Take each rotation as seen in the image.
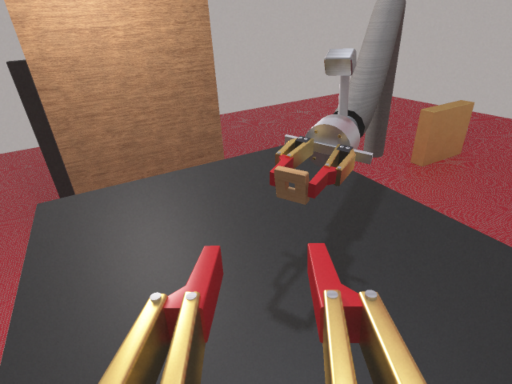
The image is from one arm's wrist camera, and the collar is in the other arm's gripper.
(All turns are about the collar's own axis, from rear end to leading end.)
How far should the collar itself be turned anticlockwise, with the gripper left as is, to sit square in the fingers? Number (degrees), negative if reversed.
-4.1
